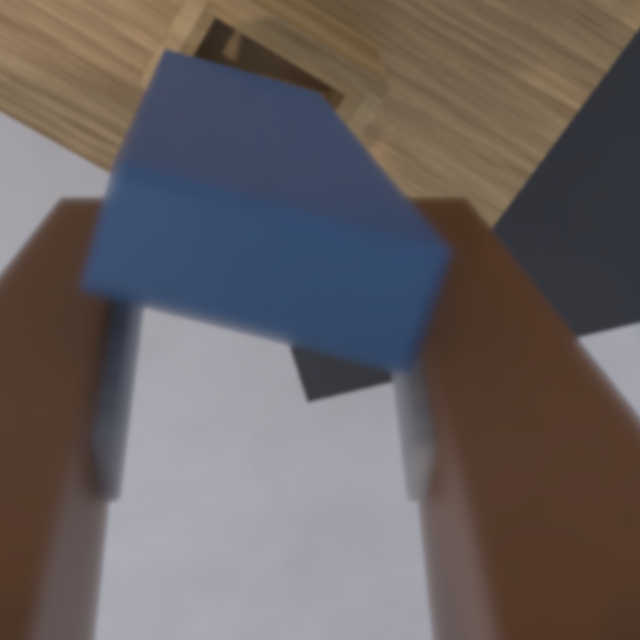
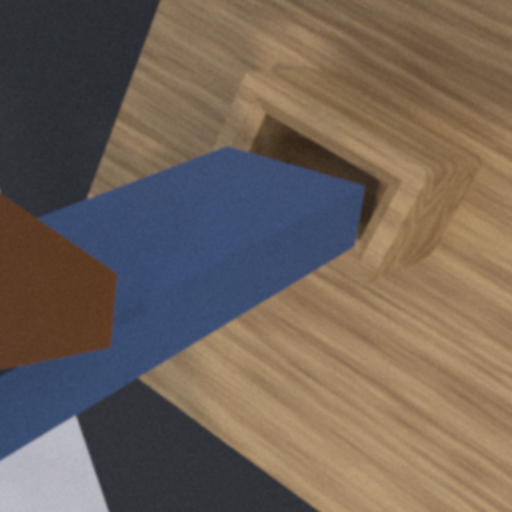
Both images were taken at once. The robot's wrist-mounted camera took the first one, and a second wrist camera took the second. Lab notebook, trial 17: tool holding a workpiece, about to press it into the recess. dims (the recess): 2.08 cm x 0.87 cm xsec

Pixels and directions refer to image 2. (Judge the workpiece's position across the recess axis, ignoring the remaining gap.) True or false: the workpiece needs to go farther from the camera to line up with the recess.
True
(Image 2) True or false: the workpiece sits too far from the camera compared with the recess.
False
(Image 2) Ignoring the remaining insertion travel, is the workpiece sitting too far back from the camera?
No.
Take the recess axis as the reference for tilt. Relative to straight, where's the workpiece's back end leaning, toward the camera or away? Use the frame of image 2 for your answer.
It's leaning away from the camera.
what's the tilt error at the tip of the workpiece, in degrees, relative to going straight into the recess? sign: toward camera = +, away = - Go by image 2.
+6.0°
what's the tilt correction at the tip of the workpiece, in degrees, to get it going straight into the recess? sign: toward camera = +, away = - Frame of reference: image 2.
-6.0°
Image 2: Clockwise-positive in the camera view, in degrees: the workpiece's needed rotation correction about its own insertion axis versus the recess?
14.6°
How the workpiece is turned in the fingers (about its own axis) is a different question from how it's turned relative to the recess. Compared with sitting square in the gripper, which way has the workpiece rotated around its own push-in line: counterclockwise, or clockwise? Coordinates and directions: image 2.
It has rotated clockwise, by 16.3 degrees.
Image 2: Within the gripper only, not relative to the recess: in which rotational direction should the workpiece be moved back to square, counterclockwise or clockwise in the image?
Counterclockwise
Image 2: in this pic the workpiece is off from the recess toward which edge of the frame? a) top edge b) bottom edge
b
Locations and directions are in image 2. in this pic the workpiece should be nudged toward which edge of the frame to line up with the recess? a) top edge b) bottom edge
a
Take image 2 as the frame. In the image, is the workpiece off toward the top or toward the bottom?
Bottom
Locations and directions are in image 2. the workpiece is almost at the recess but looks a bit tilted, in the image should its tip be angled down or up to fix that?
its tip should be angled down.
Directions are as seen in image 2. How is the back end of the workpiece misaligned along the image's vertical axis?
Tilted down
